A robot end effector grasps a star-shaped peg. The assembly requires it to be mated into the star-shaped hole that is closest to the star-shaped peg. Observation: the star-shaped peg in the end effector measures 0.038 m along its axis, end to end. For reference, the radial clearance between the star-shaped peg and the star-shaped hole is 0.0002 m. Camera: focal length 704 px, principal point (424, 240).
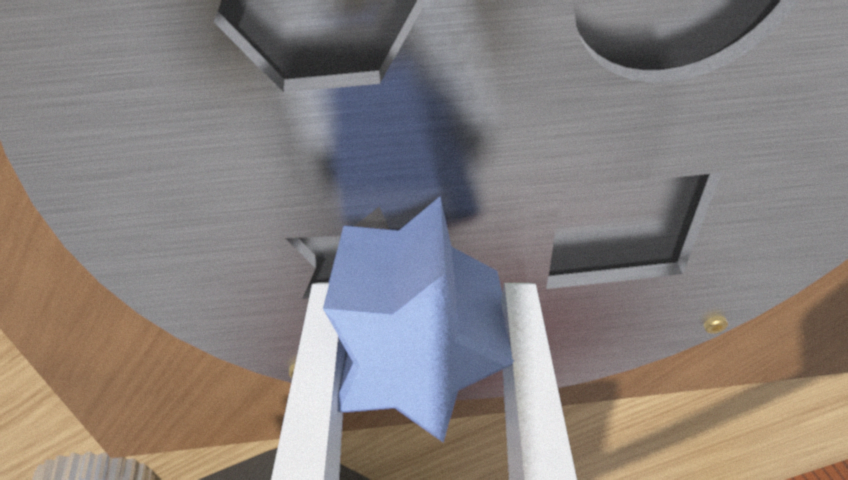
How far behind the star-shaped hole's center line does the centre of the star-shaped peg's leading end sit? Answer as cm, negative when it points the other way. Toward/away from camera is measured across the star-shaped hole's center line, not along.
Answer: -0.34
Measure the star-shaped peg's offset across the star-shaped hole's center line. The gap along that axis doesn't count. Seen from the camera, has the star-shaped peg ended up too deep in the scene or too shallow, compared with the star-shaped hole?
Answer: Too shallow
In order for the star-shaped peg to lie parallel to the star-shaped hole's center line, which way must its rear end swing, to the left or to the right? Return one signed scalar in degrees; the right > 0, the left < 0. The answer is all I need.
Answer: 5
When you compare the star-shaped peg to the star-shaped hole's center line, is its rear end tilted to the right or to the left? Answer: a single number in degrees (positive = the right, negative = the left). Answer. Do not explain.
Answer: -5
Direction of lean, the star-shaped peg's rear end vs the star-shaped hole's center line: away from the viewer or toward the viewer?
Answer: toward
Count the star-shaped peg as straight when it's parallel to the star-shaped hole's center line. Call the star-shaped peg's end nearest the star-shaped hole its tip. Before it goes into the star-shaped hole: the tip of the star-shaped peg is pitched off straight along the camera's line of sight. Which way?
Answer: Away from the lens
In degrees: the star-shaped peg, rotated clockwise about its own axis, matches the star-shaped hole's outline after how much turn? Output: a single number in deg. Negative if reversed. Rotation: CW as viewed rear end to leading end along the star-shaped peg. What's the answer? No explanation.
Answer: -3
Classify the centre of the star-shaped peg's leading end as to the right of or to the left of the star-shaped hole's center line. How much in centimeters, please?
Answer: right, 1.20 cm
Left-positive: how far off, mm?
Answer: -12.0 mm
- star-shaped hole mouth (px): (360, 263)
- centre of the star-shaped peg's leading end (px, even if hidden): (413, 268)
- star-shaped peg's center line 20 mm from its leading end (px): (412, 313)
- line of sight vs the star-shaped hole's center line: 50°
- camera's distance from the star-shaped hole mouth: 16.5 cm
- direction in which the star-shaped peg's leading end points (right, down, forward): [0.00, -0.41, 0.91]
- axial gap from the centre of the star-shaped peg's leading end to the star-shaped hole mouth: 0.59 cm
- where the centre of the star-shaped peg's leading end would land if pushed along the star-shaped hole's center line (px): (411, 248)
